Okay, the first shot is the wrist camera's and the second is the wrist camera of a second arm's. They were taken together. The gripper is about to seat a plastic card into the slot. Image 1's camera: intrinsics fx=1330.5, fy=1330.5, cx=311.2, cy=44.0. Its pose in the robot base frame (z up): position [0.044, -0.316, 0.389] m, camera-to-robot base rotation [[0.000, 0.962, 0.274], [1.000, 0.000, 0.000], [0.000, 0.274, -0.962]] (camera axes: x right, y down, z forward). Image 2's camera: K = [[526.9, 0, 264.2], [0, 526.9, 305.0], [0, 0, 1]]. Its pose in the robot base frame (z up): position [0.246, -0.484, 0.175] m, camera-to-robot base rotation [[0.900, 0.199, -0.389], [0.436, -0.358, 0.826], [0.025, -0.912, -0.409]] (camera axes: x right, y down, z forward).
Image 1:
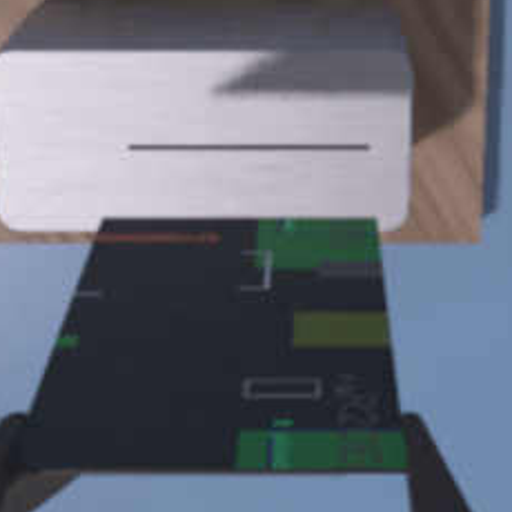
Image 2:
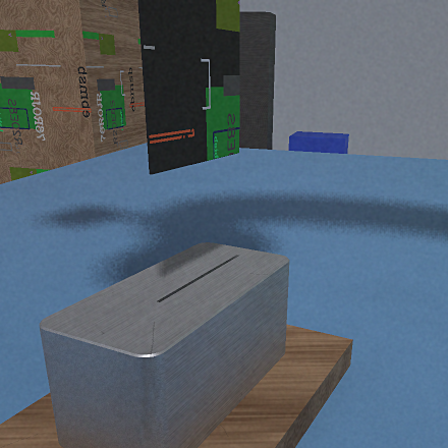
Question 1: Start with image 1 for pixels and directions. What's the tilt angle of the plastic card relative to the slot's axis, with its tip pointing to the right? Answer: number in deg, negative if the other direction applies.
0
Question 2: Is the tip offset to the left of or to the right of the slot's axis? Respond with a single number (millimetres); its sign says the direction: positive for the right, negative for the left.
0.0
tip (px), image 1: x=239, y=218
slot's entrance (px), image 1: x=248, y=147
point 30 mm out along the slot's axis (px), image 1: x=242, y=198
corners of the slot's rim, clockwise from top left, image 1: x=132, y=144, x=365, y=144, x=365, y=150, x=132, y=150
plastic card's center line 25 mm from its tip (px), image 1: x=232, y=274
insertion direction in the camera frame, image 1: [0.00, -0.27, 0.96]
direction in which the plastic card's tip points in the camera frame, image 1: [0.00, -0.27, 0.96]
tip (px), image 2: x=199, y=162
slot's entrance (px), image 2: x=202, y=275
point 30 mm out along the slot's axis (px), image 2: x=200, y=194
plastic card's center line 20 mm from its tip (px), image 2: x=198, y=98
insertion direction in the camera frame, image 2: [-0.03, 0.91, 0.41]
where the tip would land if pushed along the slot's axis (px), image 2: x=202, y=275
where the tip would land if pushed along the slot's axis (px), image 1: x=249, y=147
